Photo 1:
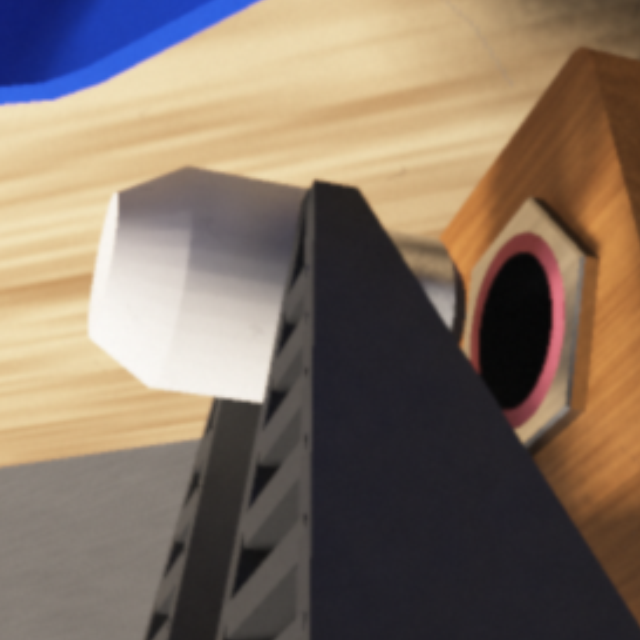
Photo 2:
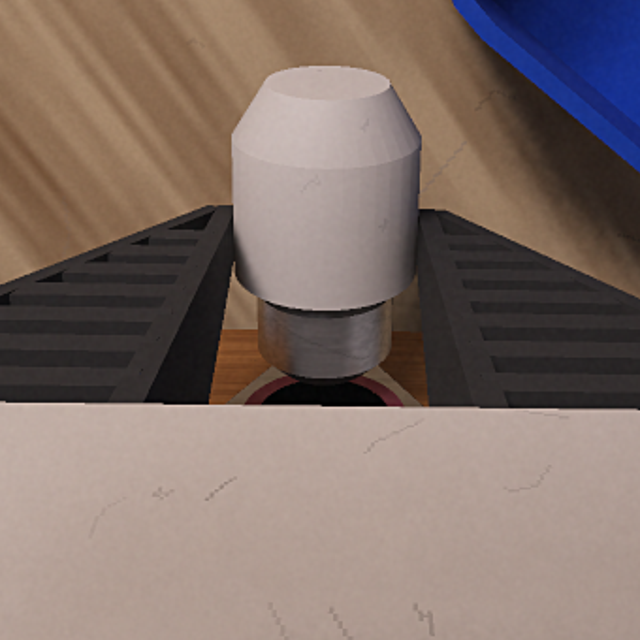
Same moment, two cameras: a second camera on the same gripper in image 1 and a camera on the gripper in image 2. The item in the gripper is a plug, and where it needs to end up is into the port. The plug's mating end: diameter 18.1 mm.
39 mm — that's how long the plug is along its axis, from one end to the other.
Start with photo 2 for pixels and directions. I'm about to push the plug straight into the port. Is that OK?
Yes. It's lined up and straight, so guide it straight in.
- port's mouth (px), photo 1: (513, 329)
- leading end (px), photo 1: (442, 319)
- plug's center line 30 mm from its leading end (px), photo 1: (188, 278)
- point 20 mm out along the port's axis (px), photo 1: (352, 303)
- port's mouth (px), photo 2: (323, 415)
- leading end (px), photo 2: (324, 359)
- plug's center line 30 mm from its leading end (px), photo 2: (327, 152)
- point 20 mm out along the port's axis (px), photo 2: (325, 286)
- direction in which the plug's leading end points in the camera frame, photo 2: [-0.03, 0.95, 0.33]
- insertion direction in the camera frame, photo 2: [-0.03, 0.95, 0.32]
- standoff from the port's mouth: 9 mm
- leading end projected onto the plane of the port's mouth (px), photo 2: (323, 415)
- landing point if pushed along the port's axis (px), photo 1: (513, 330)
